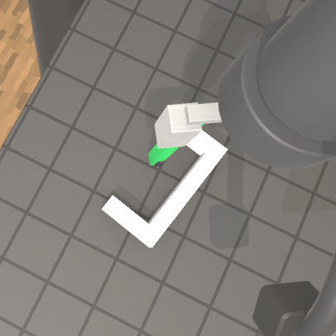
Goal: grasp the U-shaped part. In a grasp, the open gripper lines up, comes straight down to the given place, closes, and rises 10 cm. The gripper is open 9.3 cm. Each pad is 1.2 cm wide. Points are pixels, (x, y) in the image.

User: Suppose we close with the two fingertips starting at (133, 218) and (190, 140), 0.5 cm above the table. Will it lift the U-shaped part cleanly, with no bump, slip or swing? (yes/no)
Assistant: no
